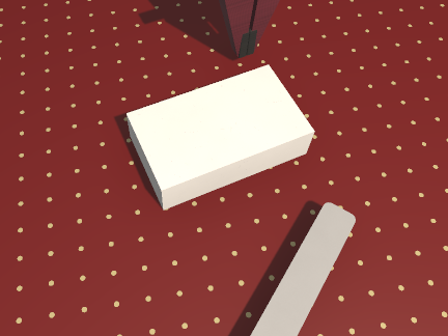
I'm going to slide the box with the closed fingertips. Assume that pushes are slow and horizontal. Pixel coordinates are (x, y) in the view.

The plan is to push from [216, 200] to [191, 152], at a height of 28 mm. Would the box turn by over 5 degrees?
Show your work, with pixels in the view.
In the view, it goes mostly up.
The center of mass is at [218, 134]. Projected to the push's height, it's at [219, 126].
The push's line passes left of the center of mass.
Pushing up, left of the center of mass, turns it clockwise.
Answer: Yes.
